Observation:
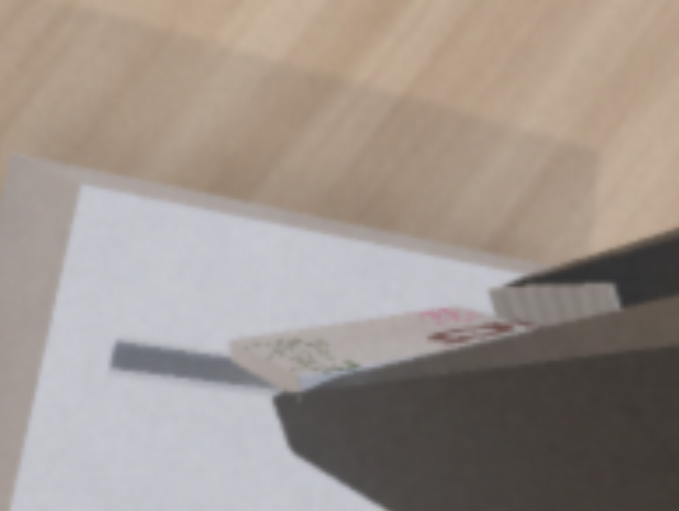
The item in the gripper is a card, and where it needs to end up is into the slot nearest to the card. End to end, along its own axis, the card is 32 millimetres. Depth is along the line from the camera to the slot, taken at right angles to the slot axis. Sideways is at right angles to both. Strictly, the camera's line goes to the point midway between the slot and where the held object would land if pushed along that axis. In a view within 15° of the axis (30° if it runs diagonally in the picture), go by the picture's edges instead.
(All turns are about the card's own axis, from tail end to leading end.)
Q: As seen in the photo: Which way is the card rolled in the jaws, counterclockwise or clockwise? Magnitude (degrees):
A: Clockwise, 12°
